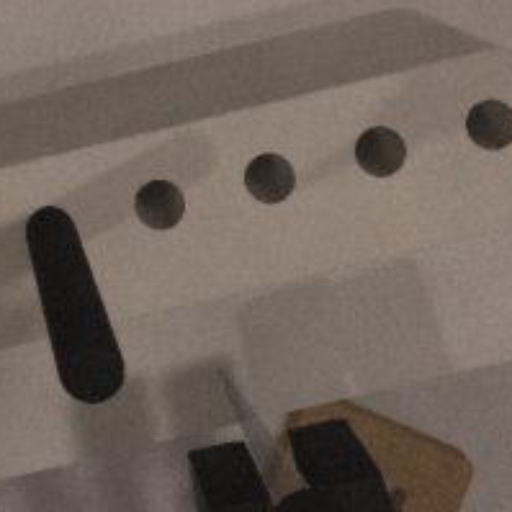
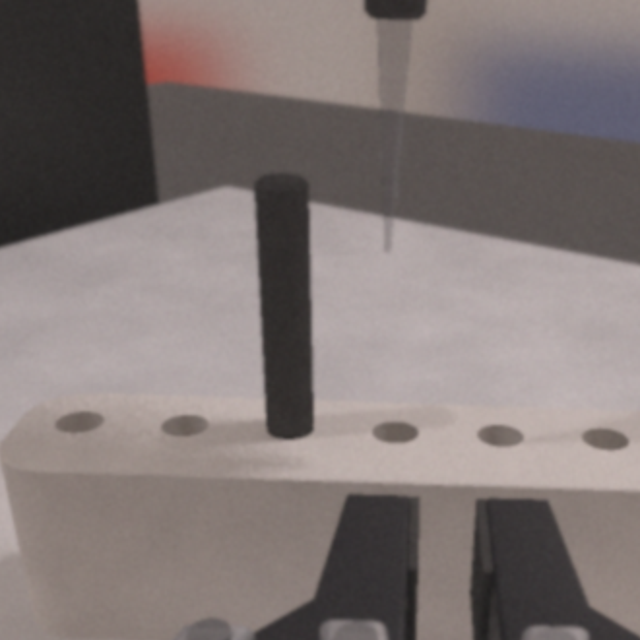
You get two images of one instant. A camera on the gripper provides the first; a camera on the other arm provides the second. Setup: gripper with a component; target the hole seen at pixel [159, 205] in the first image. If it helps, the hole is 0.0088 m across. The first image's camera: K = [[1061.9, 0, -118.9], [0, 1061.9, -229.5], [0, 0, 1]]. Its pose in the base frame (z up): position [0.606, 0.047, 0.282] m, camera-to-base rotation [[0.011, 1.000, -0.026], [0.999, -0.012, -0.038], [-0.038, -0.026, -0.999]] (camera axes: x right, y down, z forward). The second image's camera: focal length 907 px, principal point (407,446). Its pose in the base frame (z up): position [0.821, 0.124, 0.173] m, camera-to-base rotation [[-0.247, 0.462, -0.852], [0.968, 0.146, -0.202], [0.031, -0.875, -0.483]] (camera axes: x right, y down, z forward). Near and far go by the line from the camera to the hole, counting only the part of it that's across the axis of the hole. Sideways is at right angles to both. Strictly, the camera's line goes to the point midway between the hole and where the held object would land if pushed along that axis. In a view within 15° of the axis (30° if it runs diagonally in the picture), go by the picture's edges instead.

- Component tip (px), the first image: (221,370)
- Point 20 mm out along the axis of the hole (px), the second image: (398,331)
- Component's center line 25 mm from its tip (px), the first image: (282,479)

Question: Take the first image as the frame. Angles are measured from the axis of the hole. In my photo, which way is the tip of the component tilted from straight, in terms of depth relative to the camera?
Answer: Away from the camera

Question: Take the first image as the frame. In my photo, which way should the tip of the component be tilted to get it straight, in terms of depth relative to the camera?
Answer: Toward the camera
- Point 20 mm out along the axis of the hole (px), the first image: (188,254)

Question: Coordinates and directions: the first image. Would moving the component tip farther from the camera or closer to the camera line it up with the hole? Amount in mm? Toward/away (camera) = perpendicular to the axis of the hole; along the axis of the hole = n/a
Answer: Closer, 7.8 mm

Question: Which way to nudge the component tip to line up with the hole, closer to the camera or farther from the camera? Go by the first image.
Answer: Closer
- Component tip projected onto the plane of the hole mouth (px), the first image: (161,256)

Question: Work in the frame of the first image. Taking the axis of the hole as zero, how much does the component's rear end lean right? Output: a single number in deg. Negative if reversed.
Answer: 1
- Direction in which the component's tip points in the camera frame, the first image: [0.04, 0.06, 1.00]
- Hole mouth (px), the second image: (395,432)
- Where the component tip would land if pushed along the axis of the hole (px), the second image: (383,454)
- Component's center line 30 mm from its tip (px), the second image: (394,44)
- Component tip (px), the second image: (387,252)
